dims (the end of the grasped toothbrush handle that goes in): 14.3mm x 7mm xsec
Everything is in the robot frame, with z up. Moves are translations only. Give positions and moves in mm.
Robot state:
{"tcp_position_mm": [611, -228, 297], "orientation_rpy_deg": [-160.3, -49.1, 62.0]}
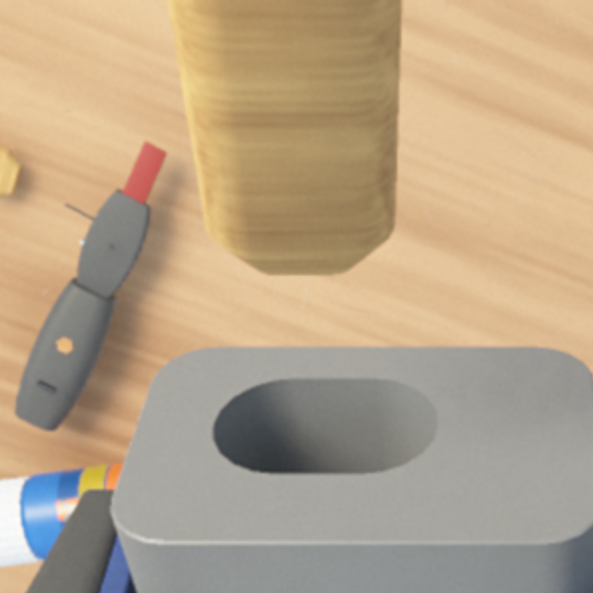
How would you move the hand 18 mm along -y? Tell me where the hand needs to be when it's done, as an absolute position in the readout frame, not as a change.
[611, -246, 297]
